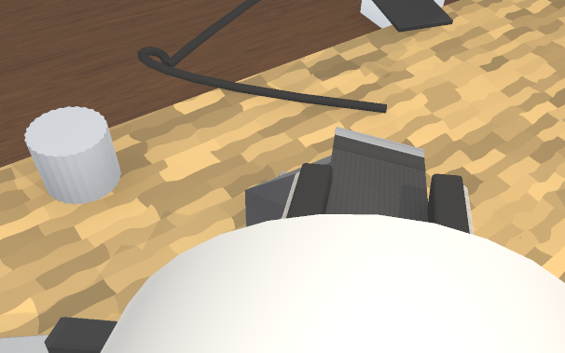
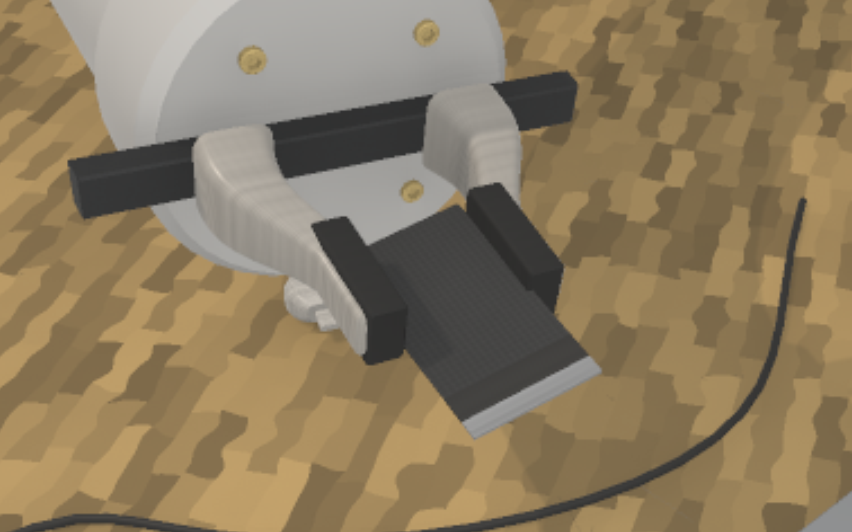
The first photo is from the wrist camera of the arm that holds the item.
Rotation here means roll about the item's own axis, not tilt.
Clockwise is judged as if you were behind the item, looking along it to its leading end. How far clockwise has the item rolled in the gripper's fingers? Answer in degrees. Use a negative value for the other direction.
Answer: 13
